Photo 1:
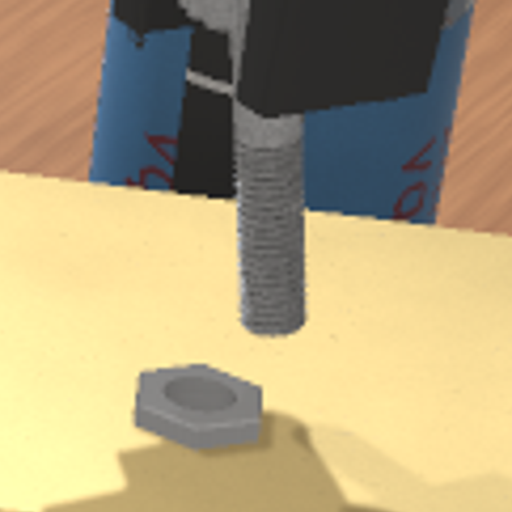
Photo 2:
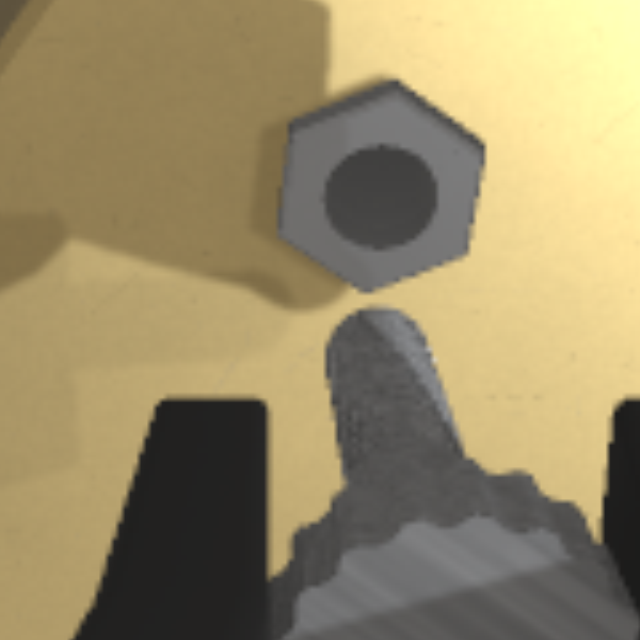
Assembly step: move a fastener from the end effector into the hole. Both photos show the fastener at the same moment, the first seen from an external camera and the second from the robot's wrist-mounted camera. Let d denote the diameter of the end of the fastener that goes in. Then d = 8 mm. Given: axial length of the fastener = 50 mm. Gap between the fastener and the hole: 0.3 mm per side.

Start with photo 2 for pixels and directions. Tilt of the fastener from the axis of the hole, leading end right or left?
Left
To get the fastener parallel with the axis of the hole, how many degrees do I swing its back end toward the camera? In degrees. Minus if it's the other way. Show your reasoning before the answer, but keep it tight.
Leading end at (376, 355)
30 mm back along its center line: (418, 525)
If it were straight, that would be at (401, 599)
The difference has a component of 67.5 px toward the camera
At about 13.66 px/mm, that's 67.5 / 13.66 = 4.9 mm
Its back end leans asin(4.9 / 30) = 9° that way, so its leading end points away from the camera
Answer: -9
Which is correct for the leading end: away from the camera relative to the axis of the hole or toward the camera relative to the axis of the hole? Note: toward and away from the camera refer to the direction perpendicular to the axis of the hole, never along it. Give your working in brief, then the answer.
Photo 2: leading end at (376, 355), hole at (381, 198)
Photo 1: leading end at (273, 321), hole at (199, 394)
Let g be the gap along the axis, d the offset away from photo 2's camera, and s the offset to the right in photo 2
s ≈ -1.6 mm
In photo 2 it looks 11.4 mm out along the axis: 0.42 g + 0.91 d + 0.01 s = 11.4
In photo 1 it looks 9.7 mm out along the axis: 0.89 g + 0.33 d + 0.32 s = 9.7
Solving: g = 8.2 mm, d = 8.7 mm
Answer: Away
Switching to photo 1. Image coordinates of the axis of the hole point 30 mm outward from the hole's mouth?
(232, 162)
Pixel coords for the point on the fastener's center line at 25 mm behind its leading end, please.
(268, 133)
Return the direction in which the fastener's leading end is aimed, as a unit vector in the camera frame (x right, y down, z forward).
[0.07, 0.87, 0.48]
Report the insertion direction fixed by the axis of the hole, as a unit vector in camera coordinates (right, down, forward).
[-0.09, 0.90, 0.43]
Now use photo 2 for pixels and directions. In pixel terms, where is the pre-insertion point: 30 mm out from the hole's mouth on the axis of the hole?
(406, 402)
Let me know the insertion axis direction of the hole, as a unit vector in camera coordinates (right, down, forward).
[0.00, -0.50, 0.87]
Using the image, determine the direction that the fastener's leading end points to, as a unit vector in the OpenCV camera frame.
[-0.03, -0.34, 0.94]
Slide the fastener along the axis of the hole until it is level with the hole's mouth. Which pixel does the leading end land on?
(371, 303)
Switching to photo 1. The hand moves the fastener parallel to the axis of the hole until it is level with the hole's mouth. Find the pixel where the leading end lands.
(264, 383)
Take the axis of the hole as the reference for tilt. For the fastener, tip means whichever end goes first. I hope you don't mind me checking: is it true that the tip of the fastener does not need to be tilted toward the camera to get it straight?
No
